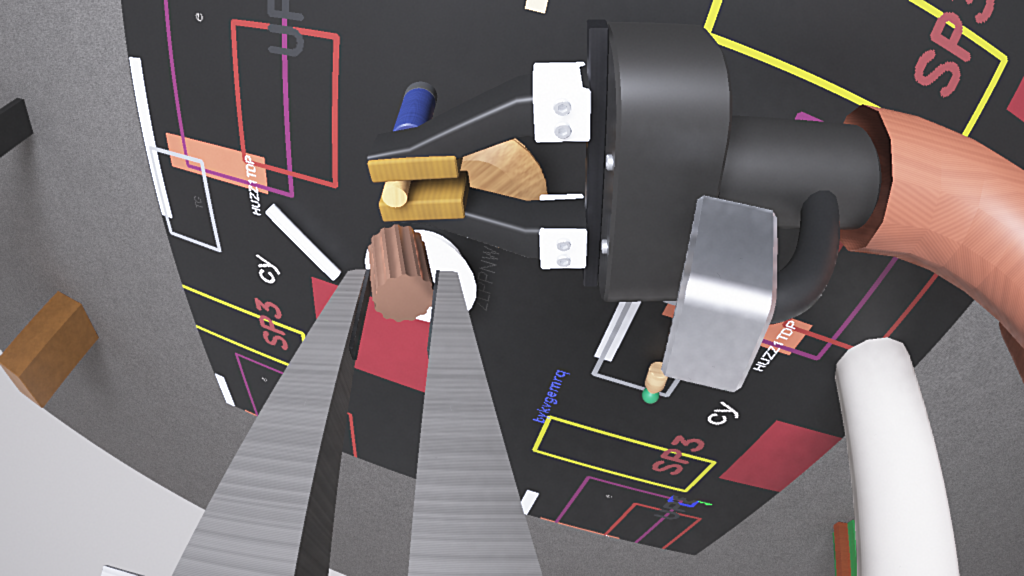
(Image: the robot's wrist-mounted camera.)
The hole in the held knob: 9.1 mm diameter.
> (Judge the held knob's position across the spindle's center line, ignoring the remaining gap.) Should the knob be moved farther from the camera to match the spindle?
Yes
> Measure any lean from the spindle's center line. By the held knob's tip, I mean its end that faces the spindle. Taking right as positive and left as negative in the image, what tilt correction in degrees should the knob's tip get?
12°
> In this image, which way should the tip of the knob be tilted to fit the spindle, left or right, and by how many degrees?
Right, 12 degrees
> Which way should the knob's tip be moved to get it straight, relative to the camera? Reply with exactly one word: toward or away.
toward
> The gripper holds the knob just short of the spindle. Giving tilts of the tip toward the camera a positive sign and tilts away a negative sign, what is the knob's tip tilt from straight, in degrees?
-7°
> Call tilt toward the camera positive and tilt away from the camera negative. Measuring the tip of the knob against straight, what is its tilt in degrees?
-7°
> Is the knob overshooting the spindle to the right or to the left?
right
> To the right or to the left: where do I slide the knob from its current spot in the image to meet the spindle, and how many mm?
To the left, 4.4 mm
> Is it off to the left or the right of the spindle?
right
